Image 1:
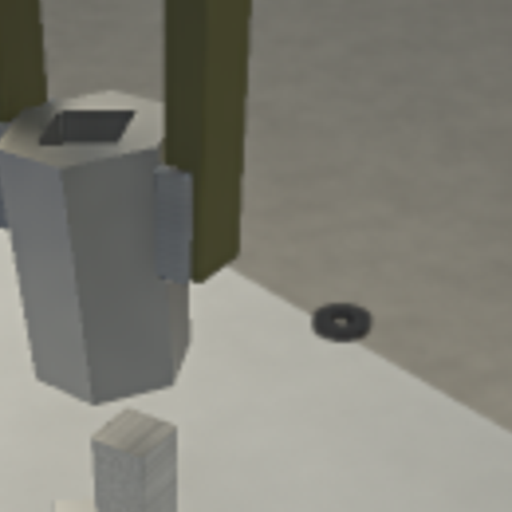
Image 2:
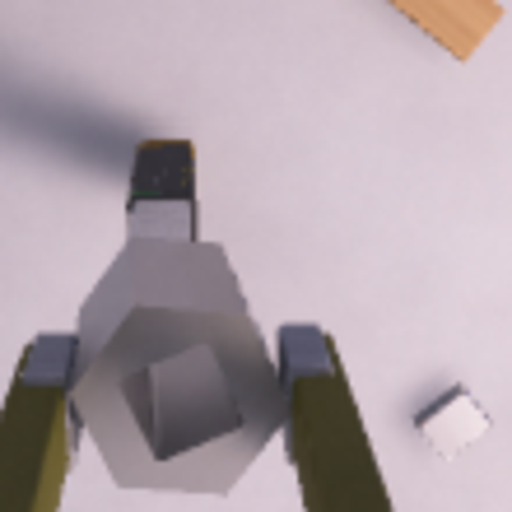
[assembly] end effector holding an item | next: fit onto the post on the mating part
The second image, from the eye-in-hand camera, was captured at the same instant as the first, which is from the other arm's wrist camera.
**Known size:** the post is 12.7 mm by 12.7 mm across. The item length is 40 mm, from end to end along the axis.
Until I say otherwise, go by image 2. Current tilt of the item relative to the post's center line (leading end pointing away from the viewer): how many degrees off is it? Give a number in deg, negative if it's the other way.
2

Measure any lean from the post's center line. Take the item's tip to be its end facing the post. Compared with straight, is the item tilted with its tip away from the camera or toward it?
It's tilted with its tip away from the camera.

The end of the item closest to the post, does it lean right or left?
It leans left.

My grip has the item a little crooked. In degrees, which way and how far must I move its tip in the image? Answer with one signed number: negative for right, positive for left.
-3°

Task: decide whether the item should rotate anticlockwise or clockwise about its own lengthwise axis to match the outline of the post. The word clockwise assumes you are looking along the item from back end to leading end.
Clockwise
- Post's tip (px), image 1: (134, 431)
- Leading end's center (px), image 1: (114, 361)
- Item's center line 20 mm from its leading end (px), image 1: (101, 254)
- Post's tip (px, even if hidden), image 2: (158, 299)
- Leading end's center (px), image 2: (169, 314)
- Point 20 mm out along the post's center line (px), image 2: (156, 338)
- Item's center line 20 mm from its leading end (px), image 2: (174, 354)
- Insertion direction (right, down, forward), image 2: [-0.01, -0.30, 0.95]
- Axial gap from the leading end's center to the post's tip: 15.8 mm
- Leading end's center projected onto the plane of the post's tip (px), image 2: (169, 285)
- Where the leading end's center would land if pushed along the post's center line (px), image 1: (117, 434)
